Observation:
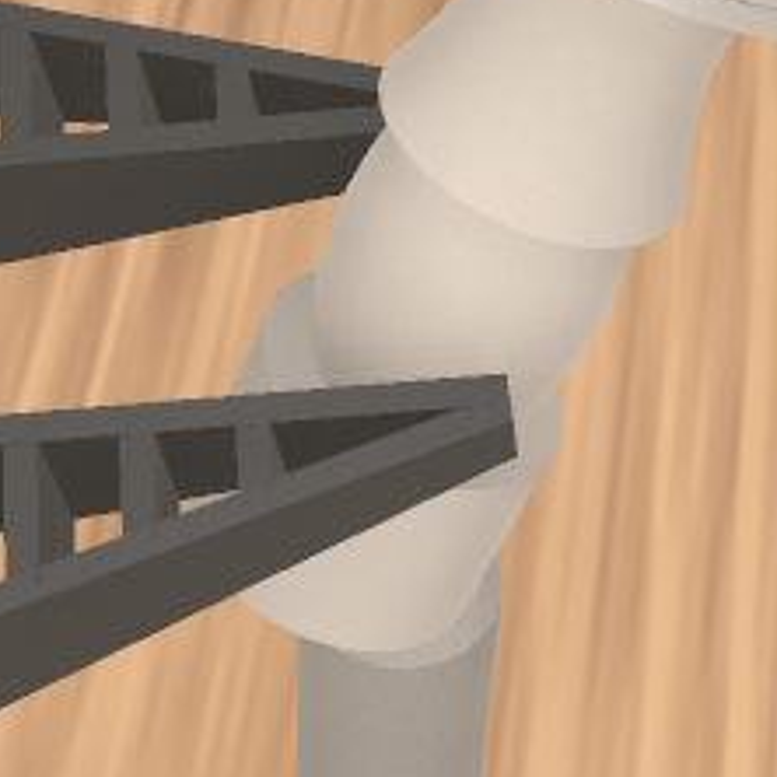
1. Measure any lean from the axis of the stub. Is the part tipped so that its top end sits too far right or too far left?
right

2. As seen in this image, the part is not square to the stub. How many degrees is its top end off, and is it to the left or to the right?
19 degrees, to the right

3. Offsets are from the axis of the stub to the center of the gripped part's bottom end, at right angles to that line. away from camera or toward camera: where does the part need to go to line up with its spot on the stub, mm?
away from camera, 4.7 mm

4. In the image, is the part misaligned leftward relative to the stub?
Yes

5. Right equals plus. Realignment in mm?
6.4 mm

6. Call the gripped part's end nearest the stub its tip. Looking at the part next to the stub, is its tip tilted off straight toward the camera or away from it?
Its tip is tilted off toward the camera.

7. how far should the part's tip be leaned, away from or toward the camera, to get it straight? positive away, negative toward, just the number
+11°
